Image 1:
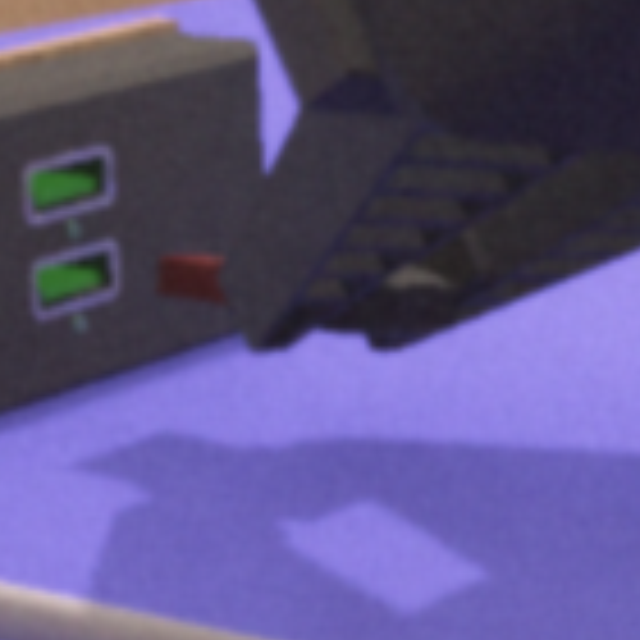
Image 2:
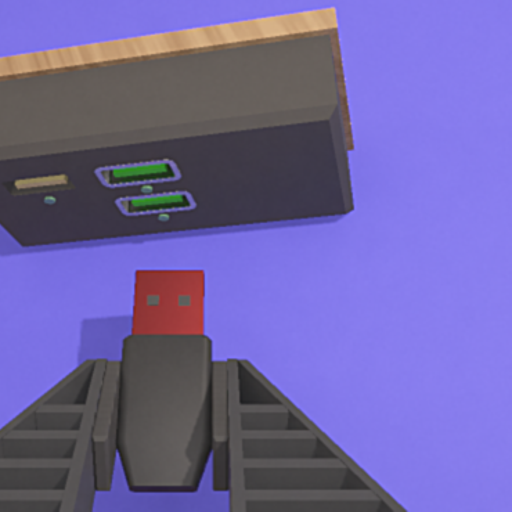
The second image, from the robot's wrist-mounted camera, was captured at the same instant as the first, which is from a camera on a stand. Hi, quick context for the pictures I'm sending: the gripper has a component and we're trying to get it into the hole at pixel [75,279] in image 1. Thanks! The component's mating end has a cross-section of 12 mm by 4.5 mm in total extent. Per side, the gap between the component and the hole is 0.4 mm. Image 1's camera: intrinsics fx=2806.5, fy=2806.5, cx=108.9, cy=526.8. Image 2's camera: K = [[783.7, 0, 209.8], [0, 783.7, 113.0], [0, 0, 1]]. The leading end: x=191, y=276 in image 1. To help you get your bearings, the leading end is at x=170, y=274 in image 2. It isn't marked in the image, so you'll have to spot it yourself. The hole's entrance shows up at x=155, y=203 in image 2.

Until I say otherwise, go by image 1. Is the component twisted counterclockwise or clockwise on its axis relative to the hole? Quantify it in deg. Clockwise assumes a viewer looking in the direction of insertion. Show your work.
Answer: Across its leading end, its midline runs from x=189, y=295 to x=192, y=256
Matched to the hole, that would run from x=192, y=295 to x=189, y=256
So it's rolled about 13° clockwise
Answer: Clockwise, 13 deg
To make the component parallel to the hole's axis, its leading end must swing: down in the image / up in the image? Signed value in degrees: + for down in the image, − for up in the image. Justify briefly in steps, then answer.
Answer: Leading end at x=191, y=276
30 mm back along its center line: x=395, y=303
If it were straight, that would be at x=395, y=309
The difference has a component of 5.1 px up in the image
At about 9.27 px/mm, that's 5.1 / 9.27 = 0.6 mm
Its rear end leans asin(0.6 / 30) = 1° that way, so its leading end points down in the image
Answer: -1
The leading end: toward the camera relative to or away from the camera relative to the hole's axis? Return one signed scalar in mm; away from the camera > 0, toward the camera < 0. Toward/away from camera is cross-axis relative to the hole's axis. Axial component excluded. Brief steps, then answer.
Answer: Image 1: leading end at x=191, y=276, hole at x=75, y=279
Image 2: leading end at x=170, y=274, hole at x=155, y=203
Let g be the gap along the axis, d the offset away from image 1's camera, and s the offset downward in image 1
s ≈ -2.6 mm
In image 1 it looks 13.1 mm out along the axis: 0.72 g + 0.69 d = 13.1
In image 2 it looks 3.1 mm across the axis (right is positive): 1.0 d - 0.02 s = 3.1
Solving: g = 15.3 mm, d = 3.0 mm
Answer: 3.0
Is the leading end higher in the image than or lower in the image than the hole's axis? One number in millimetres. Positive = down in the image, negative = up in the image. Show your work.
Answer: Leading end at x=191, y=276, hole at x=75, y=279
Gap along the axis ≈ 15.3 mm
Pushed straight in, it lands at x=96, y=260
Its miss has a component of 22.0 px up in the image
Scale that way ≈ 8.45 px/mm
Offset = 22.0 / 8.45 = 2.6 mm
Answer: -2.6
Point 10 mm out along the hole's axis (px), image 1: x=136, y=289
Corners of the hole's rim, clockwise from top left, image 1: x=35, y=269, x=111, y=247, x=113, y=289, x=38, y=312
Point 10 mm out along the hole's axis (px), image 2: x=153, y=252
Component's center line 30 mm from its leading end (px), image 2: x=164, y=456
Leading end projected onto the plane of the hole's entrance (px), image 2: x=172, y=197
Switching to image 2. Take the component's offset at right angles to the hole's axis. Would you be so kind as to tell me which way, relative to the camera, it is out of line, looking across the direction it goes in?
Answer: Toward the camera
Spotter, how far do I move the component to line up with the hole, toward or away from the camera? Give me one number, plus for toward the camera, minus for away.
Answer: -2.5 mm
